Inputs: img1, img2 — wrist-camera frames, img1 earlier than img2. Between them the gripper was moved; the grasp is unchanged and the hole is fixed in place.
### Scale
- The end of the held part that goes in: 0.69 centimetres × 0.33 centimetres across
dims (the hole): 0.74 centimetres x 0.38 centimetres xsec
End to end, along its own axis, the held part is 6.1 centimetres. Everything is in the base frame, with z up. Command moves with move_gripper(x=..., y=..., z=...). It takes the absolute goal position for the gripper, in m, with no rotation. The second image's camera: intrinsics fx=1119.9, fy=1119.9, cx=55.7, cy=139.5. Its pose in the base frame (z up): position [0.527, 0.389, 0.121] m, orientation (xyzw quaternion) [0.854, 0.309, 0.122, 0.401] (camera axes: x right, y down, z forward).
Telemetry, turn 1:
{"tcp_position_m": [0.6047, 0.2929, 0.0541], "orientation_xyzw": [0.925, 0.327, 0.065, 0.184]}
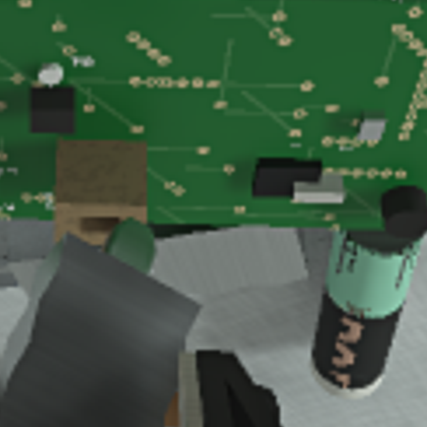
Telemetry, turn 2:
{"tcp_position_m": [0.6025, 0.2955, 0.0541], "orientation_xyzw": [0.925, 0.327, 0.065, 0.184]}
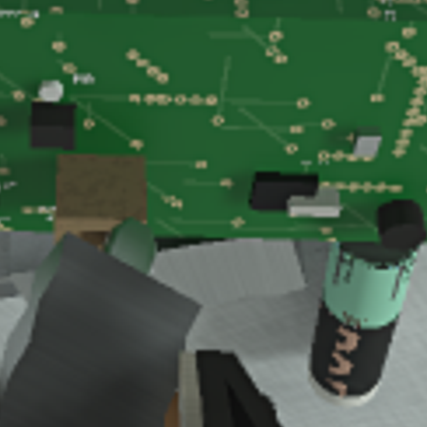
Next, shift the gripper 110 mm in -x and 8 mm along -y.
move_gripper(x=0.4925, y=0.2875, z=0.0541)

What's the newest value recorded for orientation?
[0.925, 0.327, 0.065, 0.184]
